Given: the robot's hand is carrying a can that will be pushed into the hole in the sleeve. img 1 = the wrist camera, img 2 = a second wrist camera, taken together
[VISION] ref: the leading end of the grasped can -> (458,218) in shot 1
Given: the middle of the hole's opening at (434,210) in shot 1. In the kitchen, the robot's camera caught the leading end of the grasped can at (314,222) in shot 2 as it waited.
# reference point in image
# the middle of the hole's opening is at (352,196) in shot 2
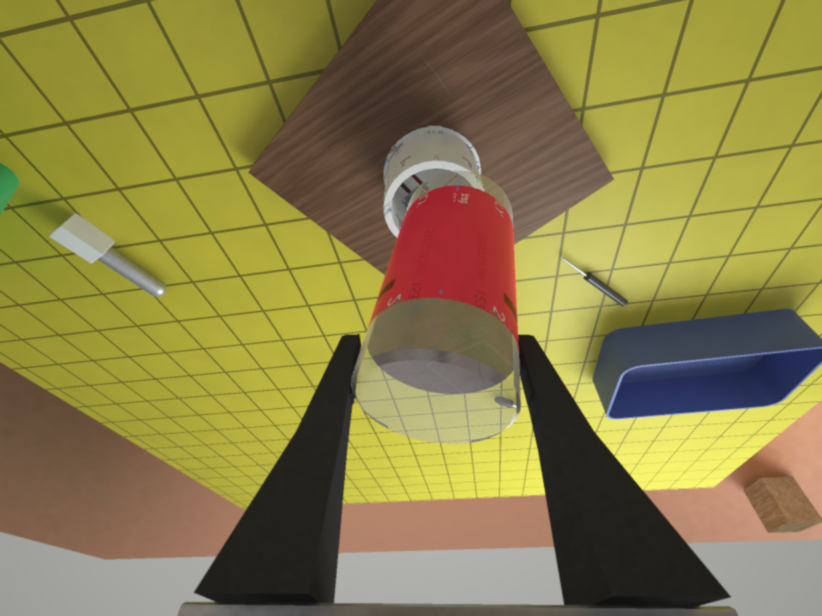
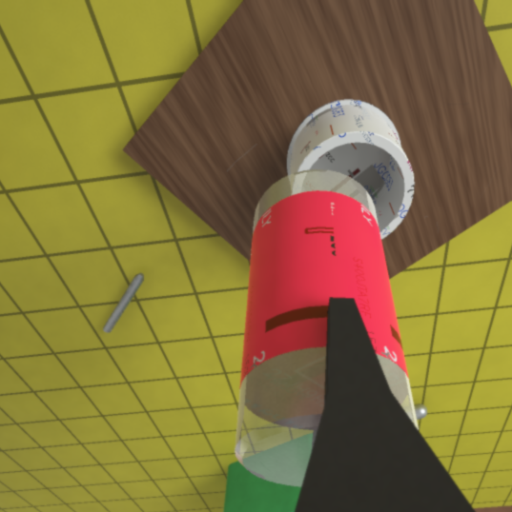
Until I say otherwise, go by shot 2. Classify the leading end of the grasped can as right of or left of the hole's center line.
left
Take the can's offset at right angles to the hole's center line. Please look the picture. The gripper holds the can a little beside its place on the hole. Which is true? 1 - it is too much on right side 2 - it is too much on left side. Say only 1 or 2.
2
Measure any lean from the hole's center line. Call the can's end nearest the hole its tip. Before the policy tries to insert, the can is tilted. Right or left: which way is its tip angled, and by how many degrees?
Right, 3 degrees
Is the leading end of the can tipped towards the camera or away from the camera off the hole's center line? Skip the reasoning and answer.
towards
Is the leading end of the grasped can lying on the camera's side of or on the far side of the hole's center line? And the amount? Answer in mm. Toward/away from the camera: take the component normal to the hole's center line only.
camera's side, 14.1 mm
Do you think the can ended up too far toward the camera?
Yes
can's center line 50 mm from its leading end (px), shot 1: (448,291)
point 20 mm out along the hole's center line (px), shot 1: (436,230)
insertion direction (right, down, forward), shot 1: [0.01, -0.72, 0.69]
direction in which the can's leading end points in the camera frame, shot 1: [0.17, -0.71, 0.68]
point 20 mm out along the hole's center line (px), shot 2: (357,216)
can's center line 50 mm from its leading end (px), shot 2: (319,318)
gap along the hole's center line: 42.3 mm
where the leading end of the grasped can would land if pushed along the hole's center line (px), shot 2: (309,178)
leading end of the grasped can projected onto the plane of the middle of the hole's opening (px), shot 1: (451,175)
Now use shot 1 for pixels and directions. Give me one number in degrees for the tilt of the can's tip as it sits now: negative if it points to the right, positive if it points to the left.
-9°
